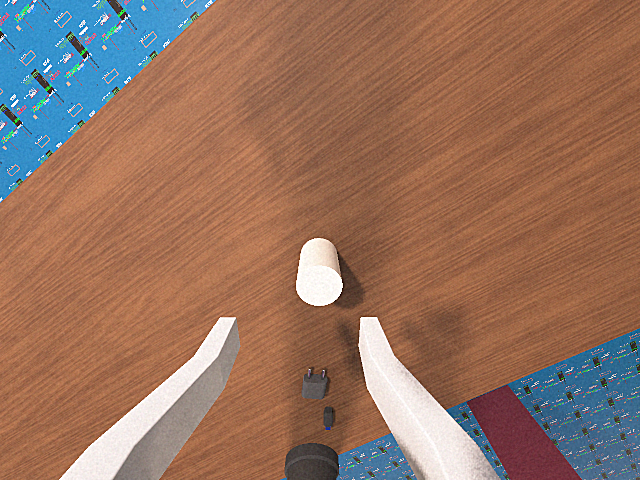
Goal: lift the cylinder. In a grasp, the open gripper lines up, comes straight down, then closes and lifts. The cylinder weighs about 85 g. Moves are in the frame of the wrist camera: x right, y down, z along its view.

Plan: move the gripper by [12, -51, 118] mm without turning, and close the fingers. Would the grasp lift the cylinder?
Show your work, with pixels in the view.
Open fingertips: [287, 239] and [352, 239]
Their height above the table: 27 mm
Way in: clear.
The fingers overlap it by 41 mm from their tips.
They meet a corner or a slope.
That's too steep for friction to hold.
Answer: No.

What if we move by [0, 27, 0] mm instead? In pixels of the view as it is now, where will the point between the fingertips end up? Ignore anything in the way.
[299, 382]

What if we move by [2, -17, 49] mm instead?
[307, 284]

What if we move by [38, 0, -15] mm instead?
[374, 343]

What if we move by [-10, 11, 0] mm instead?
[280, 351]
